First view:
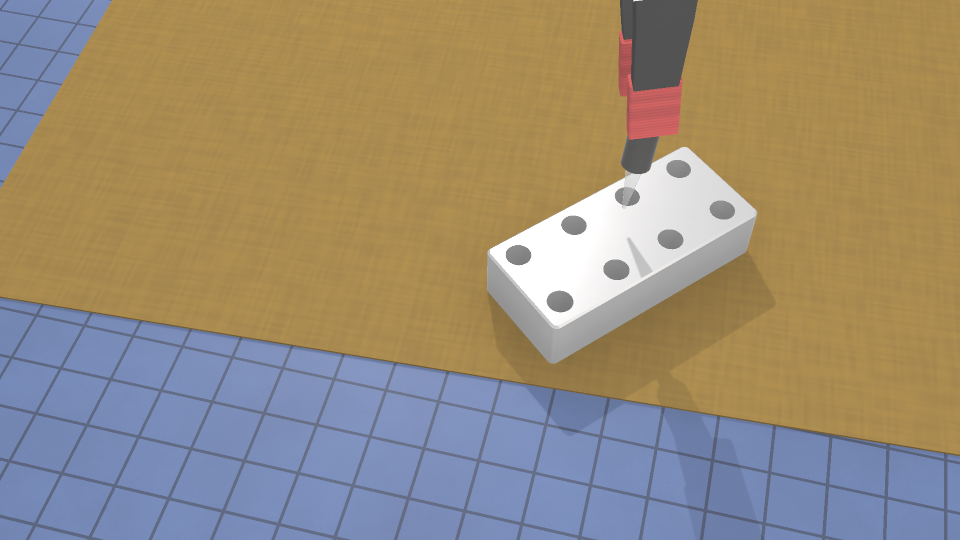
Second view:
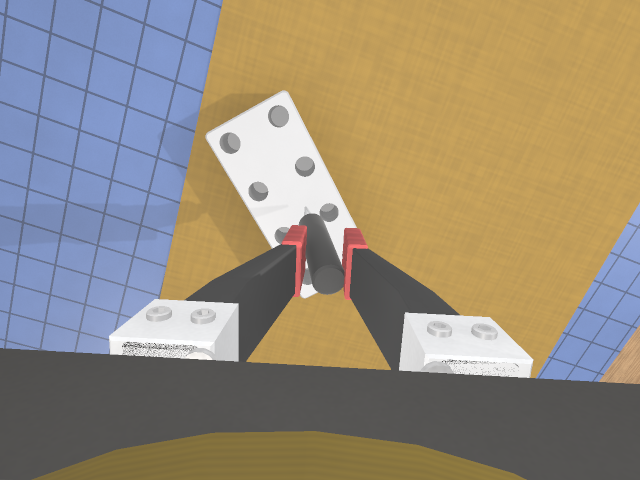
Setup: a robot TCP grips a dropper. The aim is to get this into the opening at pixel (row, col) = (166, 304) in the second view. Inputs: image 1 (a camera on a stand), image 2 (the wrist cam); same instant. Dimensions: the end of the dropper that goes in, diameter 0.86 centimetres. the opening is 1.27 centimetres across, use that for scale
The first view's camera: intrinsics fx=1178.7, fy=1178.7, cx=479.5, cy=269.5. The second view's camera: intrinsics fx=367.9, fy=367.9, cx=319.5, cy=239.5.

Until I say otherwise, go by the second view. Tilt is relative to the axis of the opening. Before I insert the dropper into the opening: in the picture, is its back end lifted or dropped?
Dropped
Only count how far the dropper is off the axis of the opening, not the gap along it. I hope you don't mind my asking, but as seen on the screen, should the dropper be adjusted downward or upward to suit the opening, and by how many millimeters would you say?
Upward, 24.2 mm
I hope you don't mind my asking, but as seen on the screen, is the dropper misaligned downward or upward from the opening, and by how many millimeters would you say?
Downward, 24.2 mm
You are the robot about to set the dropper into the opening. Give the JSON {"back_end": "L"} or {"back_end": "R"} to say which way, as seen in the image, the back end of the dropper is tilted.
{"back_end": "R"}
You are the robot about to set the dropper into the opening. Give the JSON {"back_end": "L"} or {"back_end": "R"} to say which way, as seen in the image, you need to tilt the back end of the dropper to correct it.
{"back_end": "L"}
